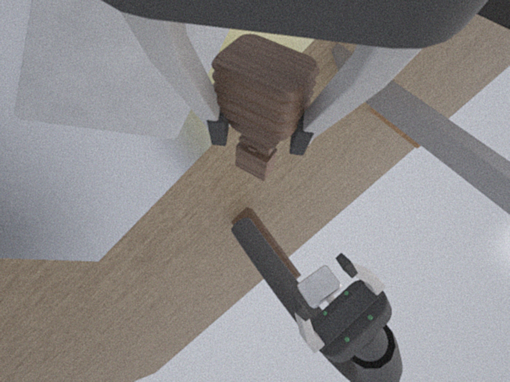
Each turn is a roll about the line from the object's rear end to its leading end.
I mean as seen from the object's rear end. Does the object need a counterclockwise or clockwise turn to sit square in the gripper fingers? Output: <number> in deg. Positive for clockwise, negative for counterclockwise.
-26
